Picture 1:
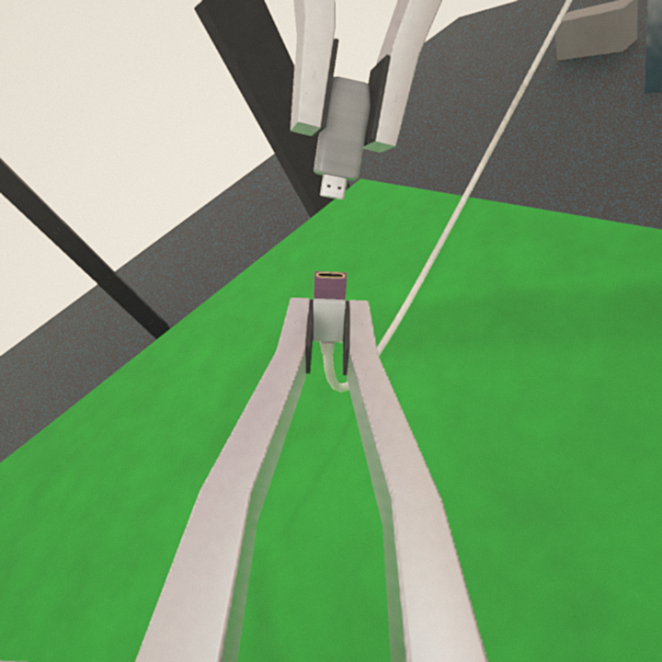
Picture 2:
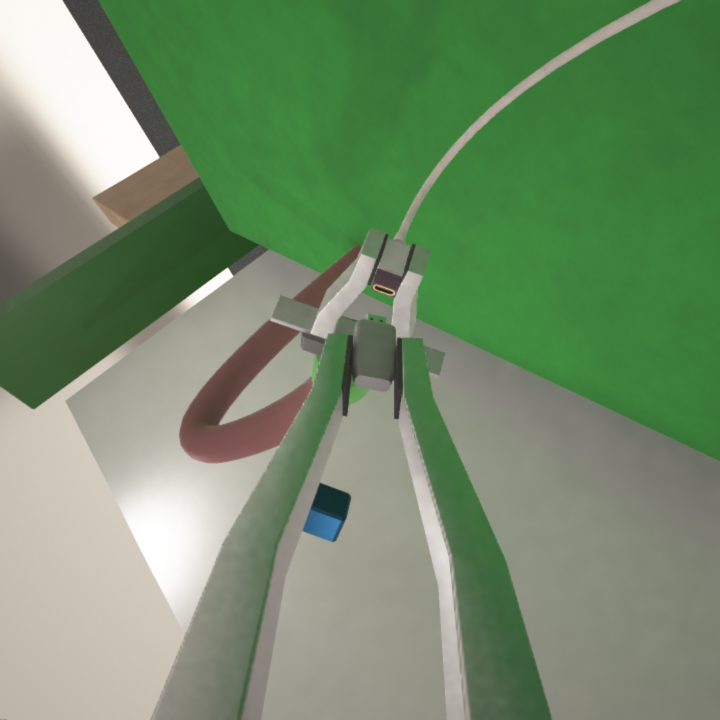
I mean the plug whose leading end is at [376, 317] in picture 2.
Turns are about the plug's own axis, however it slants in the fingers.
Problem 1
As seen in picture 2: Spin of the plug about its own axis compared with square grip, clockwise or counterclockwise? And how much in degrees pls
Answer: clockwise, 10.3°
